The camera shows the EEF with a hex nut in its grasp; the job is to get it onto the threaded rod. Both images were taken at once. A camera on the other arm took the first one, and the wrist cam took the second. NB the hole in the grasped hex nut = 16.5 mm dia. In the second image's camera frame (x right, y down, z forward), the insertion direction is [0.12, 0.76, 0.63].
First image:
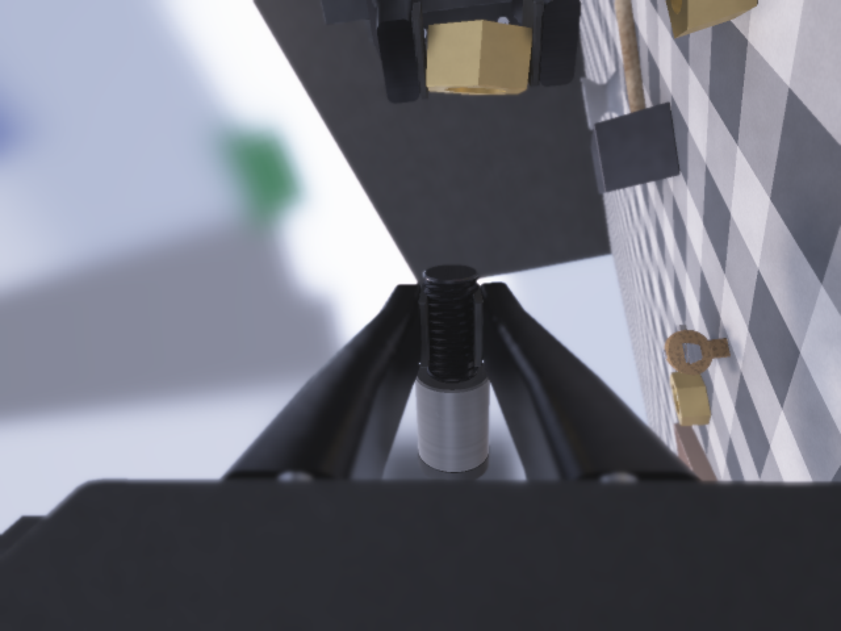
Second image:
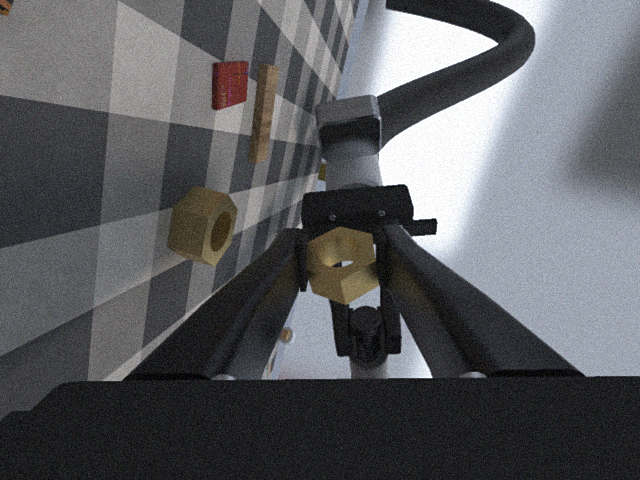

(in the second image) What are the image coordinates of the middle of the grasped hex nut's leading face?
(345, 275)

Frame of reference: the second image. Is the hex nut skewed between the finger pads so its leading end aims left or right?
Right

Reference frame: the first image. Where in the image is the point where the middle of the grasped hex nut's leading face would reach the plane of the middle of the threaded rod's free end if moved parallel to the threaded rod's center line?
(474, 258)

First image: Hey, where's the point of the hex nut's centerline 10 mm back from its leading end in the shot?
(477, 48)

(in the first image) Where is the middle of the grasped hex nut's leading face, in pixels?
(474, 90)

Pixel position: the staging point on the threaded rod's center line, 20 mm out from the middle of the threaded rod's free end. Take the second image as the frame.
(364, 291)

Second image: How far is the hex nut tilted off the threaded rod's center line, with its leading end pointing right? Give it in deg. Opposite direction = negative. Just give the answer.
+4

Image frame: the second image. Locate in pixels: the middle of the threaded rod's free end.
(365, 317)

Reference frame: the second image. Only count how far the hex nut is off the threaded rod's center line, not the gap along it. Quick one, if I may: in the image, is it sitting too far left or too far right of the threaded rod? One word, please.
left

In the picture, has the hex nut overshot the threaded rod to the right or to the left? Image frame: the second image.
It has overshot to the left.

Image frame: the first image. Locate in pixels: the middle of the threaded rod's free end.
(450, 271)

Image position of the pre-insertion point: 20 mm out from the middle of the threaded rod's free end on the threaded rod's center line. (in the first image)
(449, 199)

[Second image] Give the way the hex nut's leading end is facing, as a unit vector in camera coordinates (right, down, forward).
[0.19, 0.75, 0.63]

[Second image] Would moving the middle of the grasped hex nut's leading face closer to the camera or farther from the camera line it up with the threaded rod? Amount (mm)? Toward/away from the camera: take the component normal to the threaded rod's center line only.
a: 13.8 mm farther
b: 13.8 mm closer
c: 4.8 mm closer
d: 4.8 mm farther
a

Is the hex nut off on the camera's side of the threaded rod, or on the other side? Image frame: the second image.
the camera's side

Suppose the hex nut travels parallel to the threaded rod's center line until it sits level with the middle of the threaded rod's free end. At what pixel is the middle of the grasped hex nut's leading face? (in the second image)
(352, 341)

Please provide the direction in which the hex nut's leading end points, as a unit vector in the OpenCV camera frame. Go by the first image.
[-0.04, 0.93, 0.36]

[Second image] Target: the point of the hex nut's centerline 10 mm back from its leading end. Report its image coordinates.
(341, 258)

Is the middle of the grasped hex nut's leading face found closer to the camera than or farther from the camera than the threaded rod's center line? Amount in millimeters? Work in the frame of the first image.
Farther, 14.1 mm
